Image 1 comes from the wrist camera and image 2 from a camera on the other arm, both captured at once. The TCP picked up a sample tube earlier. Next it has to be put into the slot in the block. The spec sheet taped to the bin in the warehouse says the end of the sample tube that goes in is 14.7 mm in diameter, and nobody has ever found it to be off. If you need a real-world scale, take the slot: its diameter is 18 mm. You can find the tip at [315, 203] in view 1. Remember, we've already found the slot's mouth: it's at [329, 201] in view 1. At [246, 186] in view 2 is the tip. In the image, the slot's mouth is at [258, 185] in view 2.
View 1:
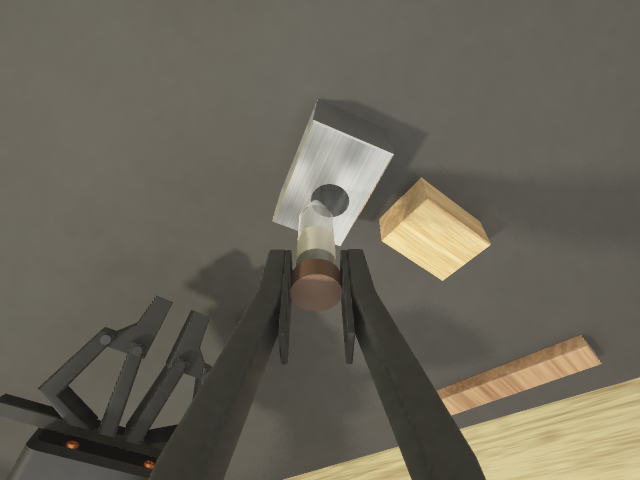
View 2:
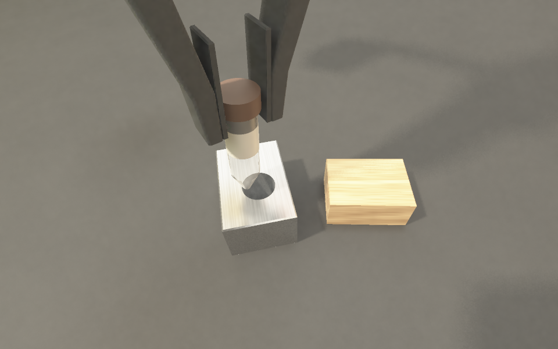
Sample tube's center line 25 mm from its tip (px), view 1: [316, 235]
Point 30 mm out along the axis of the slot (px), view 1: [326, 240]
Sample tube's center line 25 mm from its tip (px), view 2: [243, 152]
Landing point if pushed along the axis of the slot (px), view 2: [247, 190]
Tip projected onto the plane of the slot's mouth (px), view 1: [316, 199]

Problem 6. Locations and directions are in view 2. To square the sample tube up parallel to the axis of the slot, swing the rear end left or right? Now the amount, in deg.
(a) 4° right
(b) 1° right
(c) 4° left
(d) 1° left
c

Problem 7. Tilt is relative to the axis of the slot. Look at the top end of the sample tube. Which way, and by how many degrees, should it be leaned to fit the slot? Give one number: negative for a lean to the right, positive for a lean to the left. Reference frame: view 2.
+4°

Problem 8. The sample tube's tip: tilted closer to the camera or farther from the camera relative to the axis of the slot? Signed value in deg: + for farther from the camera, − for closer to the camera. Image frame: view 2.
-1

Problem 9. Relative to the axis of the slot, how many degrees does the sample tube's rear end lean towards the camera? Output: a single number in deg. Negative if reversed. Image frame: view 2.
-1

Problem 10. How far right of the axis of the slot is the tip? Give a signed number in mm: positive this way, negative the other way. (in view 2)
-6.1

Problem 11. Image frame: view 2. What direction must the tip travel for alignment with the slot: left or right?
Right

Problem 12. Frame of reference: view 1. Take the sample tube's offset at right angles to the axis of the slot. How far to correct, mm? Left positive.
-6.3 mm

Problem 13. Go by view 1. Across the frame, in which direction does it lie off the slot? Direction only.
left
